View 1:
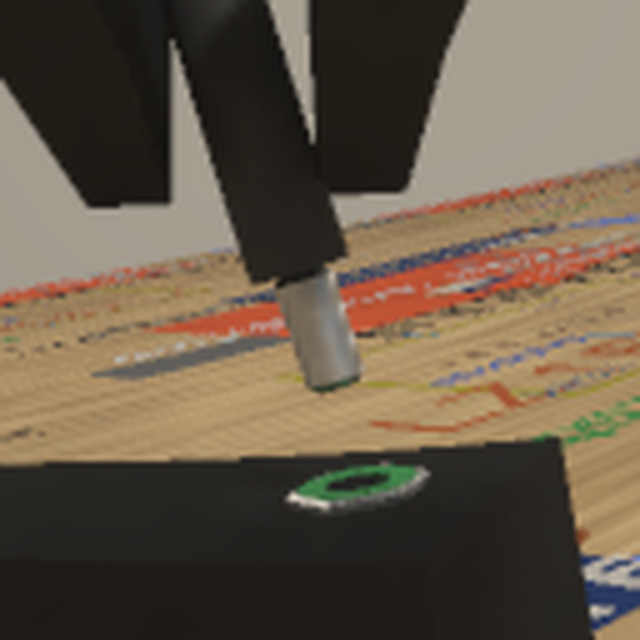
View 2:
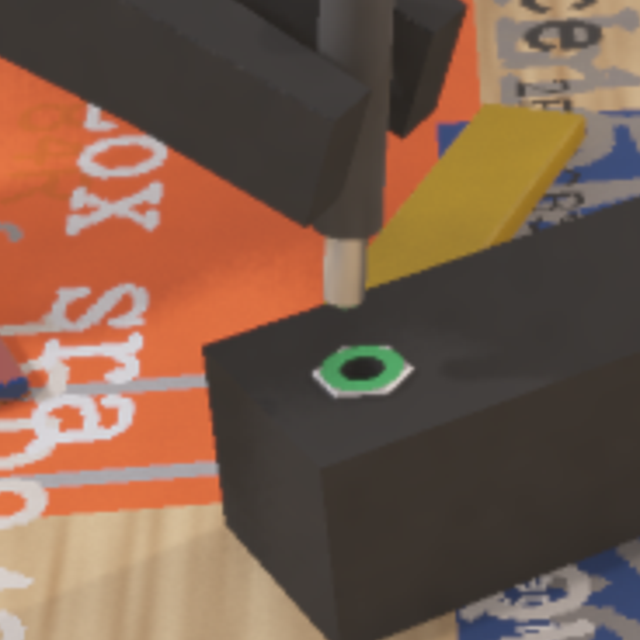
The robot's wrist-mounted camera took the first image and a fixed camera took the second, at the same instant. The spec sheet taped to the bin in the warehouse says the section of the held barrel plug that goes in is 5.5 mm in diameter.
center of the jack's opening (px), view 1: (357, 482)
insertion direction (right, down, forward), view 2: [0.06, 0.89, 0.46]
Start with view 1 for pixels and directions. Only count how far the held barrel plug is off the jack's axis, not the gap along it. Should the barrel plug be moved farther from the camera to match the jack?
Yes
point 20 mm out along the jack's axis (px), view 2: (348, 236)
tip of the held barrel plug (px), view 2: (343, 302)
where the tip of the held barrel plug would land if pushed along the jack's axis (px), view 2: (350, 364)
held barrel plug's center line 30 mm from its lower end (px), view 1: (236, 69)
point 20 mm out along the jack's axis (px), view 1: (319, 270)
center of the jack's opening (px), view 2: (362, 368)
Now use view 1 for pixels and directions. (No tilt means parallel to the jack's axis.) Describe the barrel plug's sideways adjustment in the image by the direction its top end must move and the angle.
Right, 8°
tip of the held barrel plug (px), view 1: (338, 387)
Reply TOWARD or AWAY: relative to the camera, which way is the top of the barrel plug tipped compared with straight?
AWAY
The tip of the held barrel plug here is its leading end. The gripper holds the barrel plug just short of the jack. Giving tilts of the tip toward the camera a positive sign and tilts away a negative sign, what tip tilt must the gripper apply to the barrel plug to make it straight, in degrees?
-3°
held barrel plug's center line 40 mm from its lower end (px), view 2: (356, 13)
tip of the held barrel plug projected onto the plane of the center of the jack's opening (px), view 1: (357, 487)
